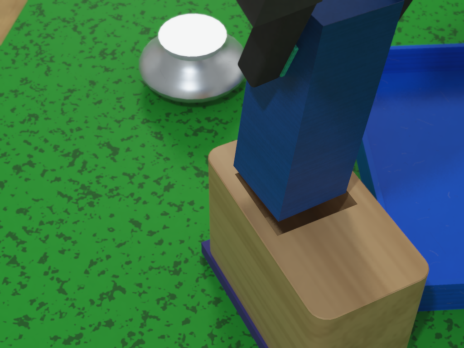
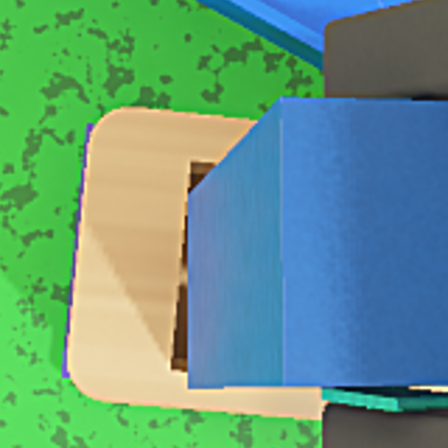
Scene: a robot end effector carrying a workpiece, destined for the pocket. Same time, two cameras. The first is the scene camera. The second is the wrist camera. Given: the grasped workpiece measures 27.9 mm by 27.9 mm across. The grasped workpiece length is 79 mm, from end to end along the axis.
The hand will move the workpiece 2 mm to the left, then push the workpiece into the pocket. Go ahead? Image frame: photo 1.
No. That move goes the wrong way. Tilt the workpiece's back end 6 deg to the left, pivoting on its tip. Twist it 5 deg clockwise, as seen from its back end. Shift the workpiece 2 mm to the right. Then guide it straight in.
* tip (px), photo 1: (289, 179)
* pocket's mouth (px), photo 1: (295, 188)
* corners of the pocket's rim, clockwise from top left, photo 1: (234, 174), (311, 146), (357, 204), (277, 236)
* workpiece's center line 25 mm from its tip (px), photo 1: (301, 126)
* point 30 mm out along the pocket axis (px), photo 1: (300, 126)
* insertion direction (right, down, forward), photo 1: [-0.01, 0.68, 0.73]
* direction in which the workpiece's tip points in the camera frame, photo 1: [-0.11, 0.68, 0.73]
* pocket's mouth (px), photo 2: (284, 275)
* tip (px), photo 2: (283, 291)
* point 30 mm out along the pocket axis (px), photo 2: (312, 278)
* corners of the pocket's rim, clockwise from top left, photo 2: (190, 160), (397, 182), (377, 388), (170, 370)
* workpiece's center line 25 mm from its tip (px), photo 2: (315, 280)
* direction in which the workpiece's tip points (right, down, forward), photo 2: [-0.19, 0.10, 0.98]
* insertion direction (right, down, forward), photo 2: [-0.14, 0.01, 0.99]
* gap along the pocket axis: 5 mm
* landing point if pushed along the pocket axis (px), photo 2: (278, 291)
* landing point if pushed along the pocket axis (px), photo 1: (288, 189)
